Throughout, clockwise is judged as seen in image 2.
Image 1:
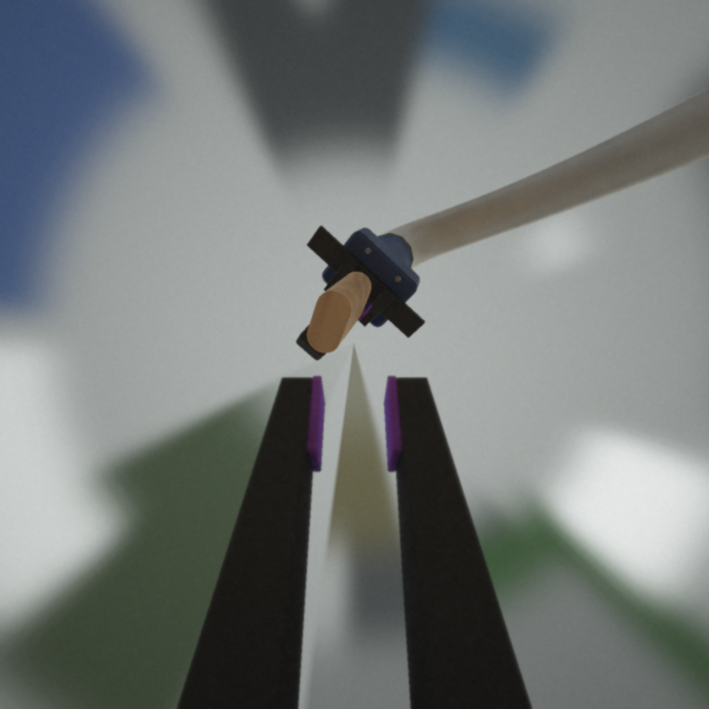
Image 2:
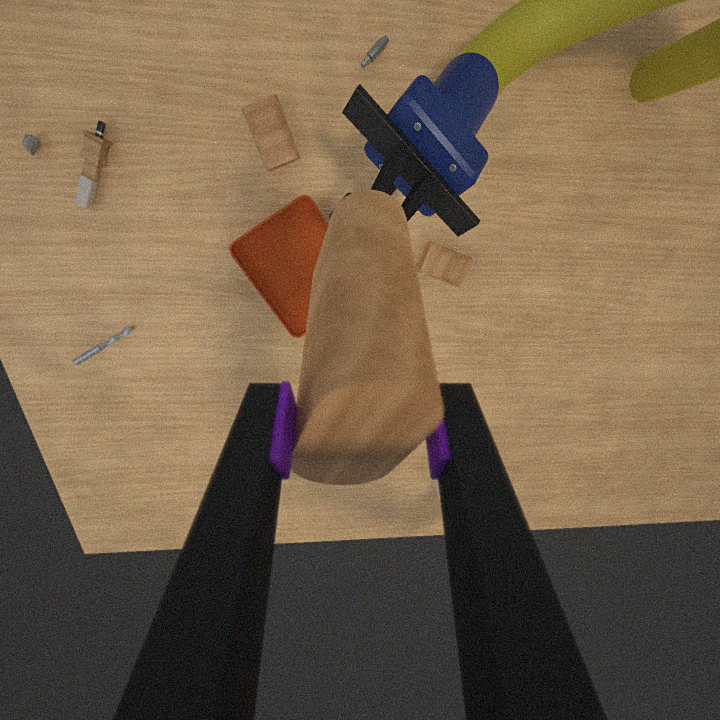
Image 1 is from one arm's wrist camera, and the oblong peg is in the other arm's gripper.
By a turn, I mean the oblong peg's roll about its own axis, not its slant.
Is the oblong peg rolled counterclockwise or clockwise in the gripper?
Clockwise
